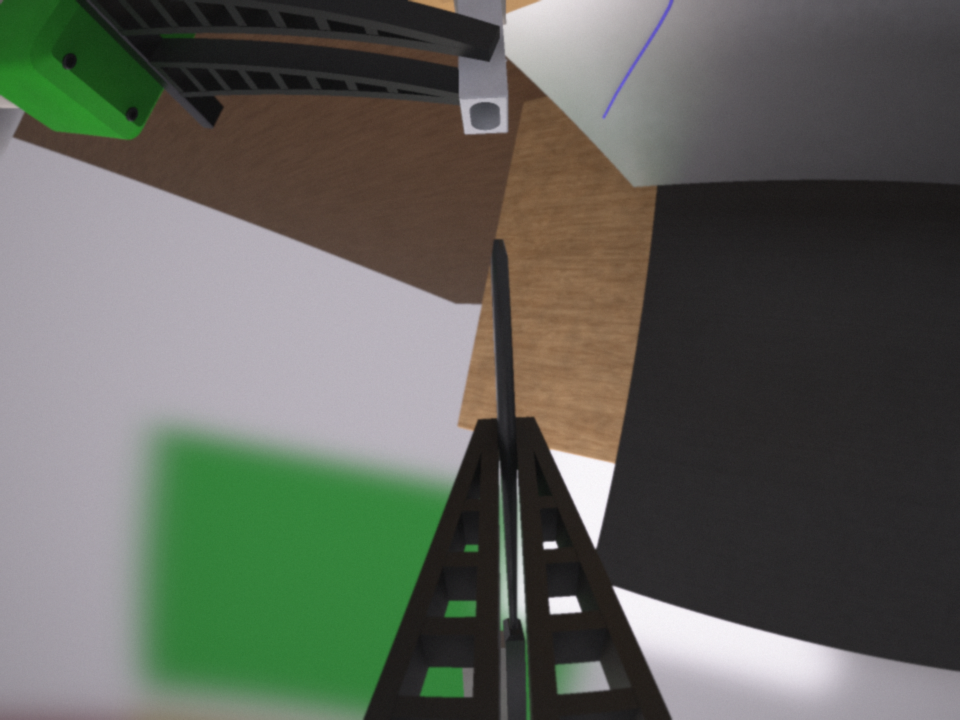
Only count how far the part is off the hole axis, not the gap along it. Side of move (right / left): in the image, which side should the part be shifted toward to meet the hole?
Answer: Left

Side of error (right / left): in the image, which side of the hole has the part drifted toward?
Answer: Right

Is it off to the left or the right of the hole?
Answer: right

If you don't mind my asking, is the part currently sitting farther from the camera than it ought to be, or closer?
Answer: farther
